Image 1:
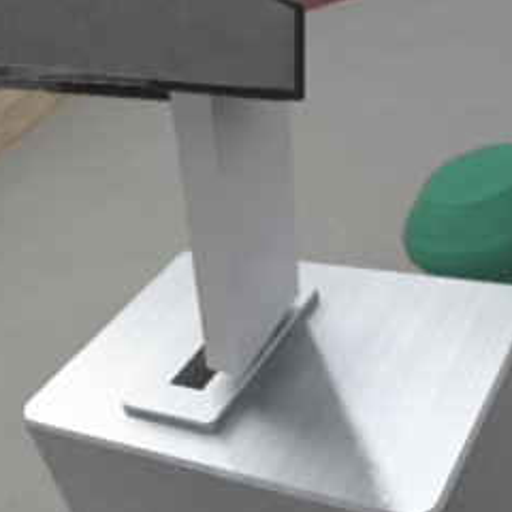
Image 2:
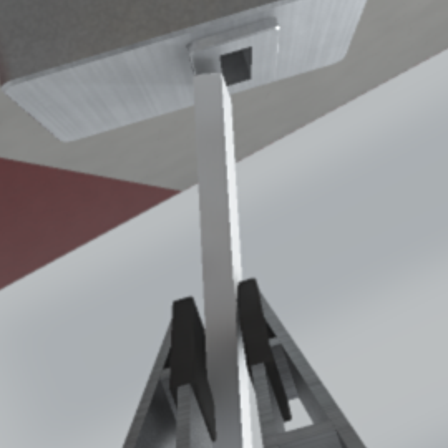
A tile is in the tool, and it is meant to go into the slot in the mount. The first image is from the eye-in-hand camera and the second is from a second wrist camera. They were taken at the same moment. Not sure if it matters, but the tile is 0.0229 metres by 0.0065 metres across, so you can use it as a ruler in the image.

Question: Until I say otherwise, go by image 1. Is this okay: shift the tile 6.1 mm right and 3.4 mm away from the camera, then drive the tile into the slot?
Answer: Not yet. That move goes the wrong way. Swing the tile's back end 10° left and 9° away from the camera, pivoting on its tip. Twist it 4° clockwise, as seen from its back end. Move the tile 6.1 mm left and 3.4 mm away from the camera. Then guide it straight in.

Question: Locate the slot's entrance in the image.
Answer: (223, 341)

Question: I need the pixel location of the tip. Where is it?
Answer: (255, 329)

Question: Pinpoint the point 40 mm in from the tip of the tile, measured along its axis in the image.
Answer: (238, 138)

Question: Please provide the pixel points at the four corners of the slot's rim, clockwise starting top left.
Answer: (242, 298), (274, 303), (202, 391), (168, 384)

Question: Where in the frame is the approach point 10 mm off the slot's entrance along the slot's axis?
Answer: (207, 297)

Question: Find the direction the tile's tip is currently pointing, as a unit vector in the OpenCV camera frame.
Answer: [0.00, 0.84, 0.54]

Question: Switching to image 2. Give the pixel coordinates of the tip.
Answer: (213, 87)

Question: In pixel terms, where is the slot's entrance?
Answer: (236, 68)

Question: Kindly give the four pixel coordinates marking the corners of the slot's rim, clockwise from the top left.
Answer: (219, 55), (251, 46), (251, 79), (223, 87)

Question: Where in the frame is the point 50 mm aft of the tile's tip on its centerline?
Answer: (224, 302)

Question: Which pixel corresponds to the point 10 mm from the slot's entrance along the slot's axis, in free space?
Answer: (249, 106)

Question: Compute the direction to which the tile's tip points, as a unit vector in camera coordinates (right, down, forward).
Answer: [-0.04, -0.97, 0.25]

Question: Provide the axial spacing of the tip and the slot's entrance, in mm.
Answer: 2.4 mm

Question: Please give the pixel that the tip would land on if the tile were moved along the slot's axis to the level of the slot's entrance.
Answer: (210, 78)

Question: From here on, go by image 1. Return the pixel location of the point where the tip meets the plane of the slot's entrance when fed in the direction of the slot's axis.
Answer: (259, 339)
